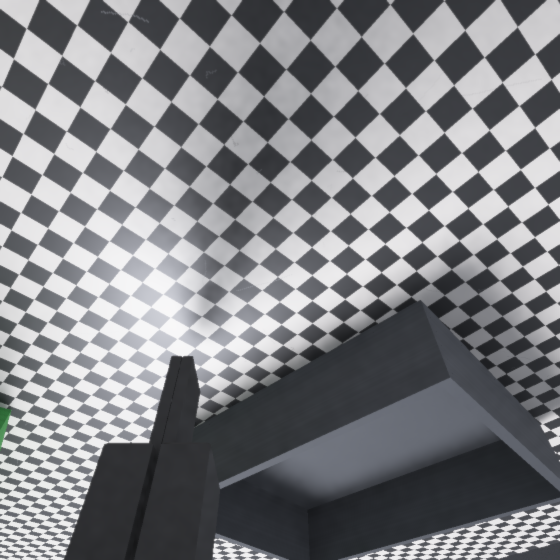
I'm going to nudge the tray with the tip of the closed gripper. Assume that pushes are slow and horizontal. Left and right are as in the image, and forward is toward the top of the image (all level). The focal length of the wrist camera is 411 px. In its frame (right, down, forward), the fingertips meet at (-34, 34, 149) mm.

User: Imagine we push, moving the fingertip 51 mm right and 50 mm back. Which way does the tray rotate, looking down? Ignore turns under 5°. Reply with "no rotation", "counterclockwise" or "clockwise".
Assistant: no rotation

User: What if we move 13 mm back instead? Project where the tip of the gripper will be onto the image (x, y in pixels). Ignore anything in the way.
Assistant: (191, 395)

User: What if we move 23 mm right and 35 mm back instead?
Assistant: (253, 425)
